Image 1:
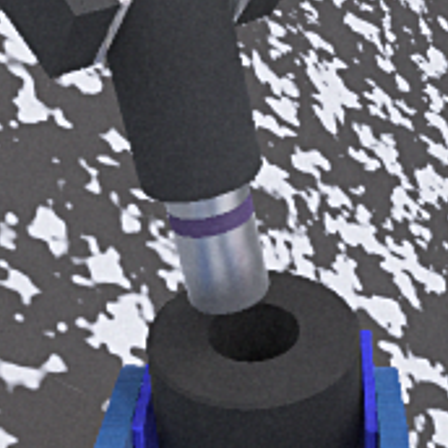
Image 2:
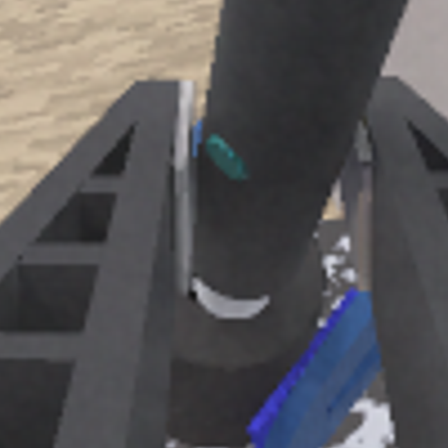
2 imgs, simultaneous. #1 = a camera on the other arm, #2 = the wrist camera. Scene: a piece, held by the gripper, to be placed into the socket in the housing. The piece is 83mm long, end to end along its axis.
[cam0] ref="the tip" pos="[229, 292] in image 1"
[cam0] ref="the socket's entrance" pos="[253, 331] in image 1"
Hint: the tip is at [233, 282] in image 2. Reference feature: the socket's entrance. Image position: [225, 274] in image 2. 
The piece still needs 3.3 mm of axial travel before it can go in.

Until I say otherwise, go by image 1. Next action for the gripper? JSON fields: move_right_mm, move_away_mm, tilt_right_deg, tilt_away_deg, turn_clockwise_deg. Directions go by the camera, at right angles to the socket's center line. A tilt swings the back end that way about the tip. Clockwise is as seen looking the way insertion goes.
{"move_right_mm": 2.0, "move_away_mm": -1.9, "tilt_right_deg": 8, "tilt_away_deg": -7, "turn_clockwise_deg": 0}
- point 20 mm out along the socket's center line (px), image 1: [241, 147]
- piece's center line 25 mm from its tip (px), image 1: [170, 39]
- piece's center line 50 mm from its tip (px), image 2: [295, 64]
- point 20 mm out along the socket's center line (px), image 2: [230, 169]
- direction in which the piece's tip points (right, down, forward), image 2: [-0.07, 0.51, 0.86]
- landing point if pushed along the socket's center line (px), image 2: [232, 297]
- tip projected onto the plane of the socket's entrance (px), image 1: [231, 320]
